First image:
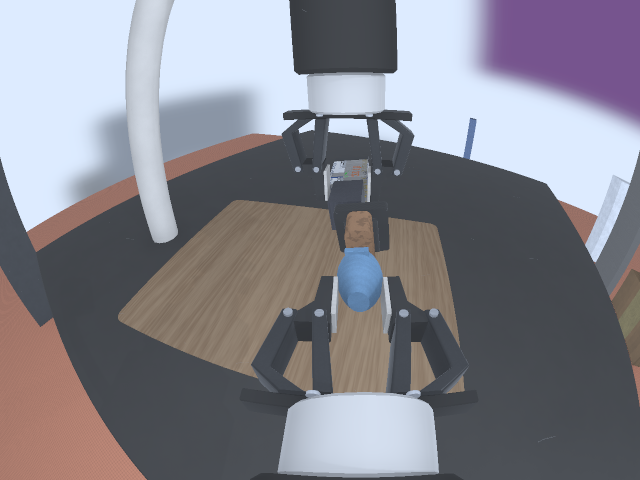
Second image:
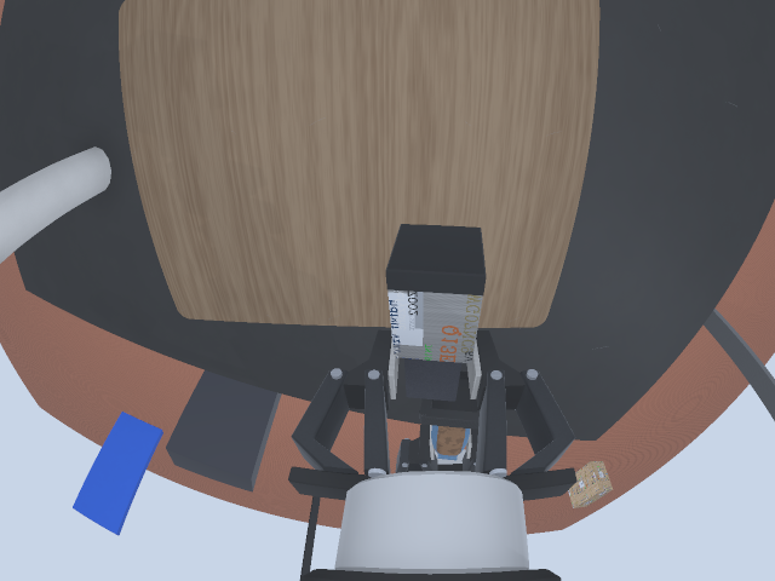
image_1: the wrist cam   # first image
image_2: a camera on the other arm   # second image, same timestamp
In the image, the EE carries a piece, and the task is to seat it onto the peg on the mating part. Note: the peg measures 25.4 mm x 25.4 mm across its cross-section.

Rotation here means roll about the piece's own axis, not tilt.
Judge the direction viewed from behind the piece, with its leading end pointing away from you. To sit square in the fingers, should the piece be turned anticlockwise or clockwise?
clockwise

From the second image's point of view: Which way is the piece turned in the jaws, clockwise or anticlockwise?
clockwise

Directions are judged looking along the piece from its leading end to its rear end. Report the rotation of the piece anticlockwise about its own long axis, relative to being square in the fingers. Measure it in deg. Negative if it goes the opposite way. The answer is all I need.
-7

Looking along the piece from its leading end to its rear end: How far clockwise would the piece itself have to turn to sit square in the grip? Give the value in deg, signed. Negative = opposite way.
-7

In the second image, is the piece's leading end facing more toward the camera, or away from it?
toward
